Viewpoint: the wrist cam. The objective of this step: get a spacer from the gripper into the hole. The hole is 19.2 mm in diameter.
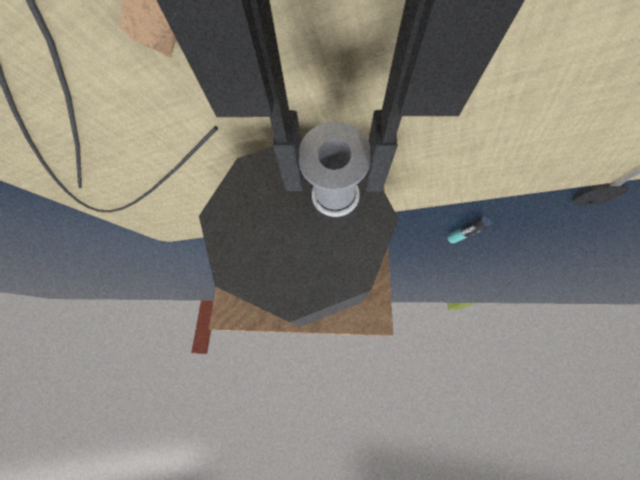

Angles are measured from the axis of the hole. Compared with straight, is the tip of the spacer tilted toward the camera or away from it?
The tip is tilted 9° away from the camera.

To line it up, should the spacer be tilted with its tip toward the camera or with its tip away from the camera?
Tilt it 9° with its tip toward the camera.

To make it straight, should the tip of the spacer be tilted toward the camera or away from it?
The tip should be tilted 9° toward the camera.

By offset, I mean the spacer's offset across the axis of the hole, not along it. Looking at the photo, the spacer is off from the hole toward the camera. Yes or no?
Yes

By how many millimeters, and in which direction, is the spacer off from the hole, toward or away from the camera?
3.1 mm toward the camera

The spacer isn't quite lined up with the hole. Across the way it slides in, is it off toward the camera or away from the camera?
toward
